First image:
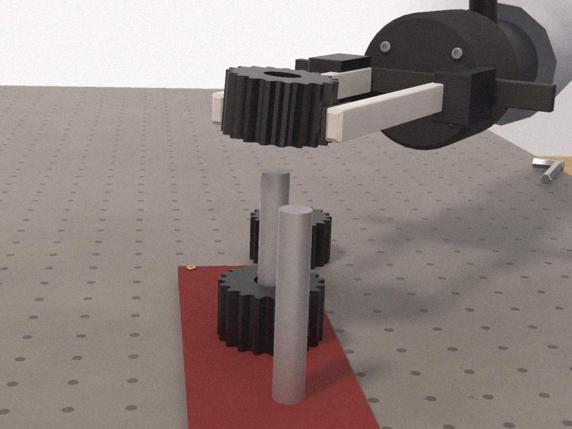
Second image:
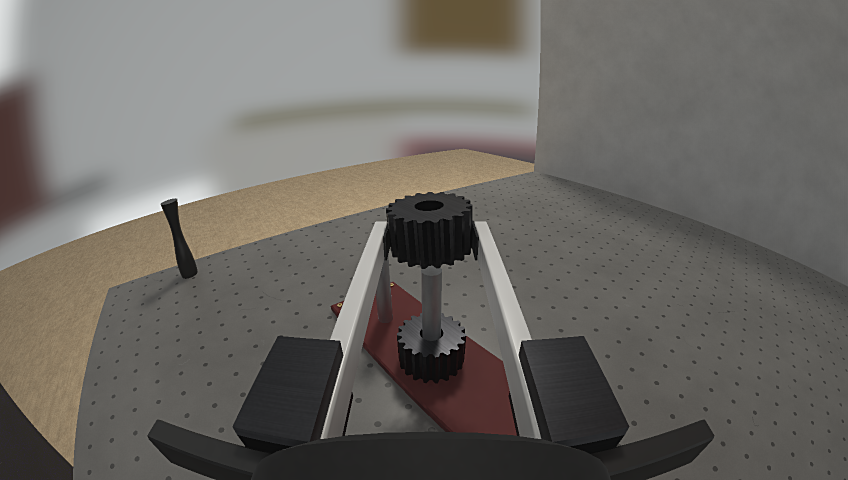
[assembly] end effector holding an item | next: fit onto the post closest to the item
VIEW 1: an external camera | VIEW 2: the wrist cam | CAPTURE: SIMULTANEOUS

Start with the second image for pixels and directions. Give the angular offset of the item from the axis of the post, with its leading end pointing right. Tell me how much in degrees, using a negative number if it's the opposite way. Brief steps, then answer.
Leading end at (431, 247)
20 mm back along its center line: (429, 207)
If it were straight, that would be at (431, 206)
The difference has a component of 2.5 px left
At about 2.26 px/mm, that's 2.5 / 2.26 = 1.1 mm
Its upper end leans asin(1.1 / 20) = 3° that way, so its leading end points right
Answer: 3
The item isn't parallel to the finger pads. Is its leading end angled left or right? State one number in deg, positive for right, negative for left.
3
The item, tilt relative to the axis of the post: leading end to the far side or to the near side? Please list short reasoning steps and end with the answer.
Leading end at (431, 247)
20 mm back along its center line: (429, 207)
If it were straight, that would be at (431, 206)
The difference has a component of 0.4 px to the near side
At about 0.75 px/mm, that's 0.4 / 0.75 = 0.5 mm
Its upper end leans asin(0.5 / 20) = 1° that way, so its leading end points to the far side
Answer: Far side
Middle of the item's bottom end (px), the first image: (276, 135)
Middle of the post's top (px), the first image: (275, 171)
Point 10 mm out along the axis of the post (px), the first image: (276, 142)
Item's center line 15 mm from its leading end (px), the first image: (280, 92)
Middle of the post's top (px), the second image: (431, 270)
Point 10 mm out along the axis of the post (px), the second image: (431, 252)
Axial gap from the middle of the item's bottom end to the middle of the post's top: 12.4 mm
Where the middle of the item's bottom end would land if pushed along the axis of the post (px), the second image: (431, 270)
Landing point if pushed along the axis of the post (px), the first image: (275, 171)
